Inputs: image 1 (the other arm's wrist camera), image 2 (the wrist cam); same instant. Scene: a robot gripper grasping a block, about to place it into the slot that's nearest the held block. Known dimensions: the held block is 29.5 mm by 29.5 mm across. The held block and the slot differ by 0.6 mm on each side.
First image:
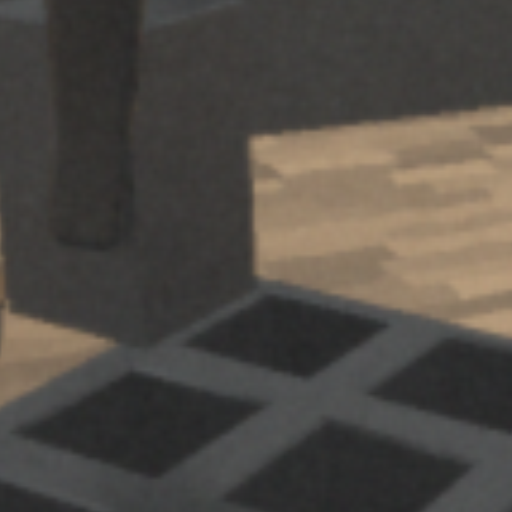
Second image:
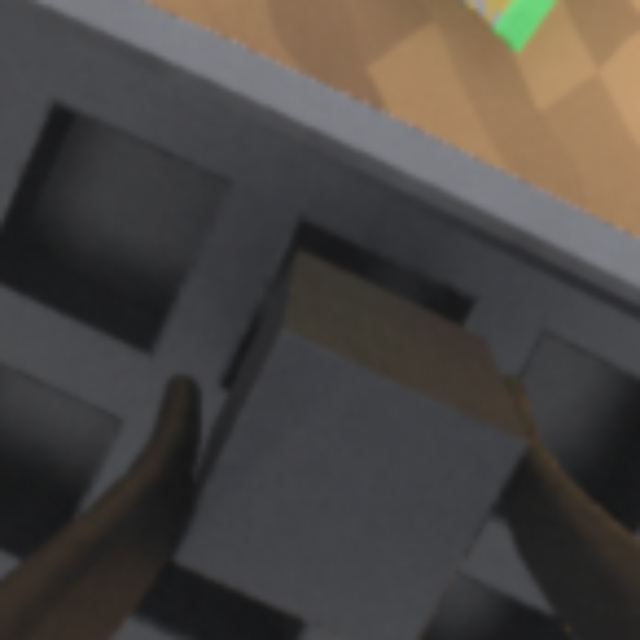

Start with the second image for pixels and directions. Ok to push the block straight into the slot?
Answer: Yes. It's lined up and straight, so slide it straight in.
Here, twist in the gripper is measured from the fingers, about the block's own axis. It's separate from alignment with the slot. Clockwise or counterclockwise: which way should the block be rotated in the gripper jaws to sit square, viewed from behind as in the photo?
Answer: Counterclockwise
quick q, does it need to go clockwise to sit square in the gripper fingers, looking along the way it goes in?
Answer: no
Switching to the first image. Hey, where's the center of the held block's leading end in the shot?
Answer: (135, 302)
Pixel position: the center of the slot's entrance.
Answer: (143, 417)
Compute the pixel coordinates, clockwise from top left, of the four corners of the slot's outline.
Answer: (14, 431), (133, 365), (267, 402), (155, 475)
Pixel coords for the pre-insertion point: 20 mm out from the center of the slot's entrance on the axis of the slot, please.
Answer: (135, 312)
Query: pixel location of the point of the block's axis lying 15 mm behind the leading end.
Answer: (128, 219)
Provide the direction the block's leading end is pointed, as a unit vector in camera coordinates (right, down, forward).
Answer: [-0.03, 0.92, 0.39]
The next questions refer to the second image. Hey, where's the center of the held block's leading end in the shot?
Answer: (346, 382)
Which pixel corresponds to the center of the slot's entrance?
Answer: (346, 346)
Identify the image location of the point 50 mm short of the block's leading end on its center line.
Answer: (346, 501)
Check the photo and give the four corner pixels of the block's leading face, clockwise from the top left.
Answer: (300, 253), (479, 338), (391, 506), (216, 425)
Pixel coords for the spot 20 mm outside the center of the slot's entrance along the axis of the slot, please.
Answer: (347, 378)
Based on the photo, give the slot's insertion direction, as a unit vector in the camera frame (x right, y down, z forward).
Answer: [0.05, -0.23, 0.97]
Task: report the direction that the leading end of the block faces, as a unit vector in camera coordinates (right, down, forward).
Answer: [0.05, -0.23, 0.97]
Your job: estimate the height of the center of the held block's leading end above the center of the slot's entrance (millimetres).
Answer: 22 mm
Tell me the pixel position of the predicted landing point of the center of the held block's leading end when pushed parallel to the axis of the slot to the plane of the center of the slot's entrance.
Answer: (346, 346)
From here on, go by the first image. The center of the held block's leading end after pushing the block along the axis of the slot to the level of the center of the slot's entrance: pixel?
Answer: (144, 417)
